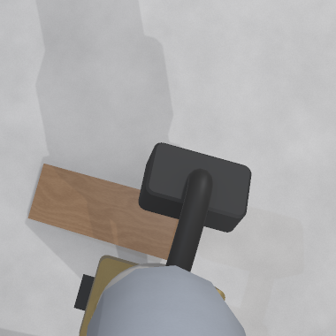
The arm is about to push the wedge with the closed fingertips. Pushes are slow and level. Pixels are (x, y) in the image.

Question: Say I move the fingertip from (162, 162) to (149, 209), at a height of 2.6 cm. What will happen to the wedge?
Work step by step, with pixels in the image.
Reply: In the image, it goes mostly down.
The center of mass is at (123, 215).
The push's line passes right of the center of mass.
Pushing down, right of the center of mass, turns it clockwise.
Answer: It slides, and turns clockwise by about 15° (seen from above).
